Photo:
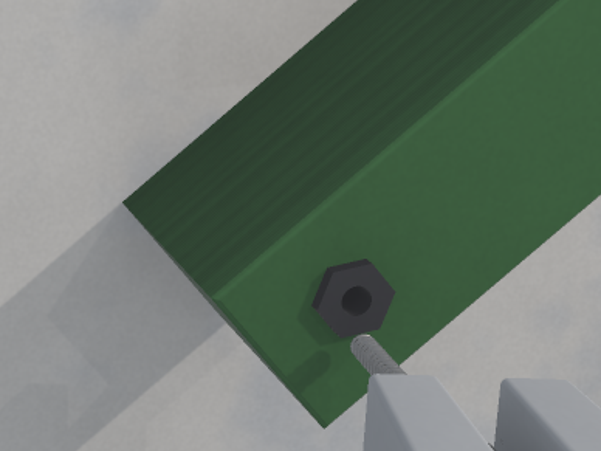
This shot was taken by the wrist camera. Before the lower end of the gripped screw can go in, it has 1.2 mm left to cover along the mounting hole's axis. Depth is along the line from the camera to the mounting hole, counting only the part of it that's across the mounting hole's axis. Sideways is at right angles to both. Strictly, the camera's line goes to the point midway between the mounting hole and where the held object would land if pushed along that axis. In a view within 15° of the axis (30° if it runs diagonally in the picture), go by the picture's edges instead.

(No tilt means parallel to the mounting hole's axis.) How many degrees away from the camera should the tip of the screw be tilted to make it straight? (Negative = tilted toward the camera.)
-5°
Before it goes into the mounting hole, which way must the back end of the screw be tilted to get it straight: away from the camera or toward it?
The back end must be tilted 5° away from the camera.
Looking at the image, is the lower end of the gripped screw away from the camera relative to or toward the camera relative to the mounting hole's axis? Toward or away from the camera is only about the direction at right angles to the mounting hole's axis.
Away
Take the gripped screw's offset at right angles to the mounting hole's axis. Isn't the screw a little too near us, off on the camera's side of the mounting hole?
No
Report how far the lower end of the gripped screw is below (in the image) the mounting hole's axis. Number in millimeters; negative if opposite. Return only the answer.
3.4
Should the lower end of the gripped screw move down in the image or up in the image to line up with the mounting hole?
Up
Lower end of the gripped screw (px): (362, 345)
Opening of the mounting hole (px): (356, 301)
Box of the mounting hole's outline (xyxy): [341, 286, 371, 315]
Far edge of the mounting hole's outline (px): (367, 310)
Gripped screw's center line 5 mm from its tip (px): (381, 366)
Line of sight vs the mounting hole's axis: 37°
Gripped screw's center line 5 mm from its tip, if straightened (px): (386, 366)
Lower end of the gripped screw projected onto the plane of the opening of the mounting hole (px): (357, 340)
